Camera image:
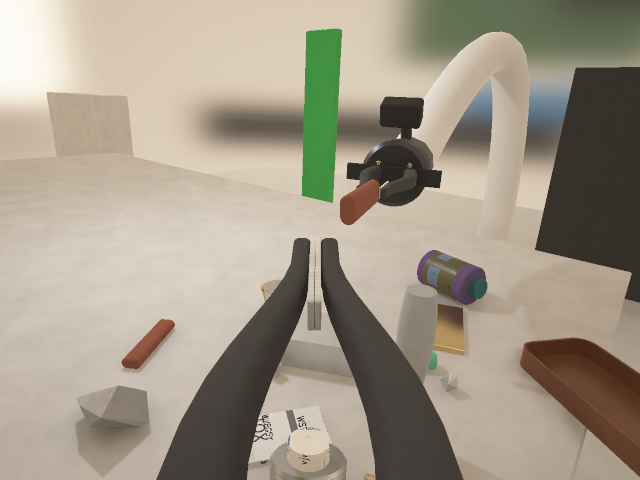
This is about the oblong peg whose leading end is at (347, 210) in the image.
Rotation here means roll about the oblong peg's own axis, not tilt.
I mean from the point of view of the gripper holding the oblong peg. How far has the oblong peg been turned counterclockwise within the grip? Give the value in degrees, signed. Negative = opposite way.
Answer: -5
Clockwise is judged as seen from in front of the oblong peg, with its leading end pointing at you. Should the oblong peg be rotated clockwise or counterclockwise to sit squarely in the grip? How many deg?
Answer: Clockwise, 5°
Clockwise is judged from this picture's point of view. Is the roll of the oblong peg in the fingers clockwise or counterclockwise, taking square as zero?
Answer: Counterclockwise
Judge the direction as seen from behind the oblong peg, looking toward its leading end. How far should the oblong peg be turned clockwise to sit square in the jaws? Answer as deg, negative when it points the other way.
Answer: -5
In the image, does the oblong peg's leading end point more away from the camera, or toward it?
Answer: Toward
